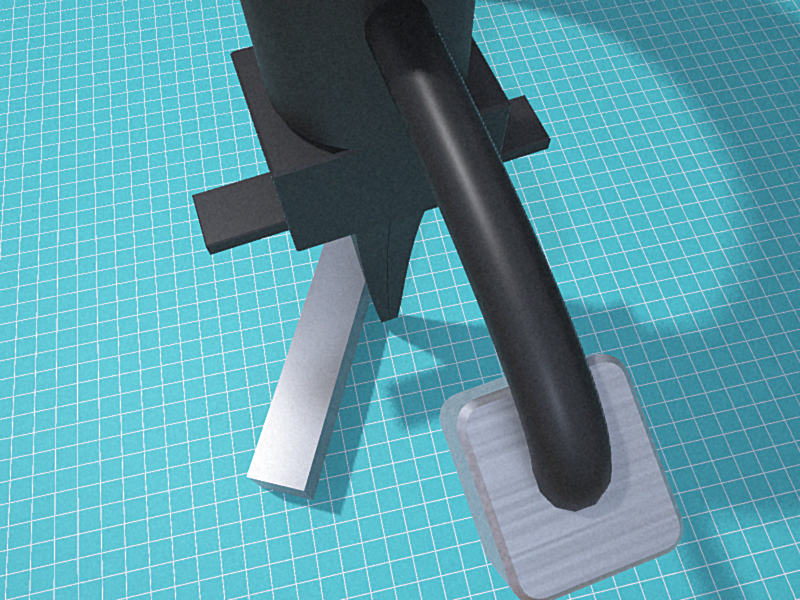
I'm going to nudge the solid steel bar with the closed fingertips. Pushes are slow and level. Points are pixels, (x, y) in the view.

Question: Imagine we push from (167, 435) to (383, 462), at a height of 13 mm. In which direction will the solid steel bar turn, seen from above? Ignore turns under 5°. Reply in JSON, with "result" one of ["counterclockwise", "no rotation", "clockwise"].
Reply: {"result": "counterclockwise"}
